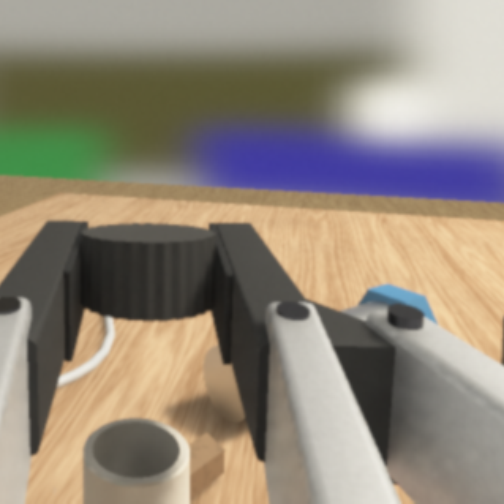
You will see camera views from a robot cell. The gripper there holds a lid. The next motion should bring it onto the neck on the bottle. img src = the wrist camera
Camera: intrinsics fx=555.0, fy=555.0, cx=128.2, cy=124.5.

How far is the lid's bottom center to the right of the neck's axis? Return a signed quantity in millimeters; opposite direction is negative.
2.2

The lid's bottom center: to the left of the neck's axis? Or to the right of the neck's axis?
Right

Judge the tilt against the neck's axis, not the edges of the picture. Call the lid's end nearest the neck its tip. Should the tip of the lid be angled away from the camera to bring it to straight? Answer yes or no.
yes

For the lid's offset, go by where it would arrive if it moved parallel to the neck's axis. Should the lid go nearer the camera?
Yes

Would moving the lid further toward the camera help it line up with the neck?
Yes

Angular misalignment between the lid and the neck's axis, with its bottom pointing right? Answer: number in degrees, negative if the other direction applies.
0
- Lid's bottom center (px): (147, 301)
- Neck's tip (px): (136, 447)
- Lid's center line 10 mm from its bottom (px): (147, 251)
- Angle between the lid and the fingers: 101 deg
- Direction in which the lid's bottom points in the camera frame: [-0.01, 1.00, -0.05]
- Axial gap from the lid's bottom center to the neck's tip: 30.0 mm
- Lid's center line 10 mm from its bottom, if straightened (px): (147, 252)
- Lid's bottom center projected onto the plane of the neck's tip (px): (146, 444)
